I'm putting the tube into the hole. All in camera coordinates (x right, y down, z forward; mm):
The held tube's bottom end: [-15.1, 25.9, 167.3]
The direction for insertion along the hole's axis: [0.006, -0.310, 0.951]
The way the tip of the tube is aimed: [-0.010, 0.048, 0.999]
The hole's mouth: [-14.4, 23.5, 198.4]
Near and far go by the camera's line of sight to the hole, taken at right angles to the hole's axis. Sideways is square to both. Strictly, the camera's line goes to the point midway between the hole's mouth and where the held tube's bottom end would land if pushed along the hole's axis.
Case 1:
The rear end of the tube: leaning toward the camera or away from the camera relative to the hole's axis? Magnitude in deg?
Toward, 21 degrees
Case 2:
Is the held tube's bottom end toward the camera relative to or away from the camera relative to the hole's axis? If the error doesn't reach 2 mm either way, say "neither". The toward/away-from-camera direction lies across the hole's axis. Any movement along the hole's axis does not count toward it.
Toward
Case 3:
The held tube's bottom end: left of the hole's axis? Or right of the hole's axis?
Left
